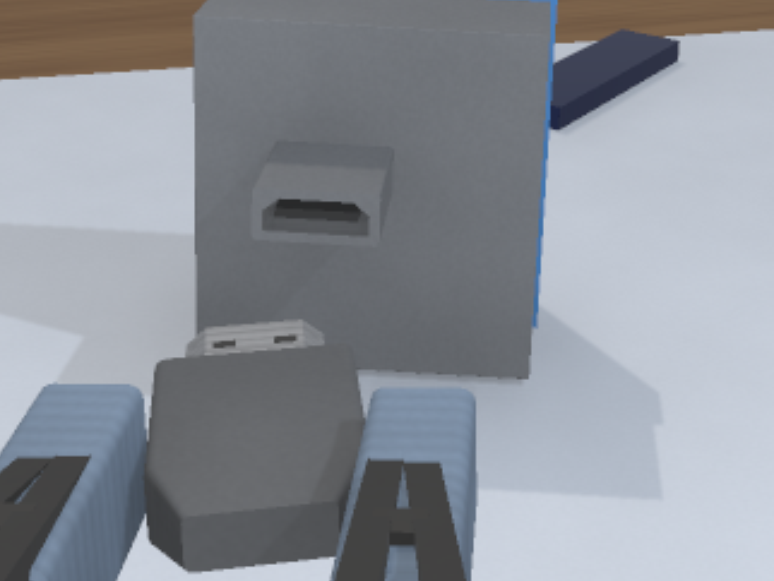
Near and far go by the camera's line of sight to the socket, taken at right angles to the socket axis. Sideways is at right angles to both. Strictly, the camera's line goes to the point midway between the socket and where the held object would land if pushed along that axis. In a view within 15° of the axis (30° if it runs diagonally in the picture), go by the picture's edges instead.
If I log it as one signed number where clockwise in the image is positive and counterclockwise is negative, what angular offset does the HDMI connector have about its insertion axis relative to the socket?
-3.1°
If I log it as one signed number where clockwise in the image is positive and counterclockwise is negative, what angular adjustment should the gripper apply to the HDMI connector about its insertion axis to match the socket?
3.1°
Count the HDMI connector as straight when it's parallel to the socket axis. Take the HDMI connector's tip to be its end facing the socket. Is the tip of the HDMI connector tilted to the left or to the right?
The tip is tilted to the left.
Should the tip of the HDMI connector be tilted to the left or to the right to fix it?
The tip should be tilted to the right.
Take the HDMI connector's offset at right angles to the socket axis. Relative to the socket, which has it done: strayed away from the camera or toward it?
toward
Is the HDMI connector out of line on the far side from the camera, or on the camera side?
On the camera side, 3.9 mm.
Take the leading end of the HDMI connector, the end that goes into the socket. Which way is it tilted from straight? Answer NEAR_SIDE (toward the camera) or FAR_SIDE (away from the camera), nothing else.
FAR_SIDE
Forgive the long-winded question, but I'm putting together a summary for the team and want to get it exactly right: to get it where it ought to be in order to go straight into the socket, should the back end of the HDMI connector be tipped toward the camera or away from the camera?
Away
